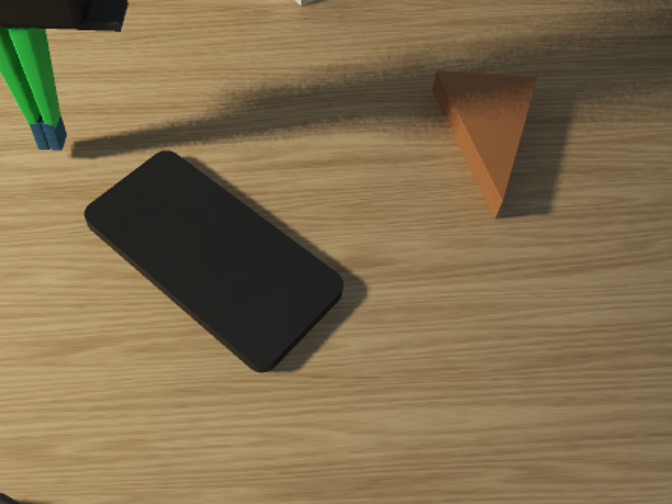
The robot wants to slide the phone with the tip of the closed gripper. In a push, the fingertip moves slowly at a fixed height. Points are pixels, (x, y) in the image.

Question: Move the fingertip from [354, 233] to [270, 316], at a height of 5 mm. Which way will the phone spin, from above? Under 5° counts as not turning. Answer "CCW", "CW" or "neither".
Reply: CW
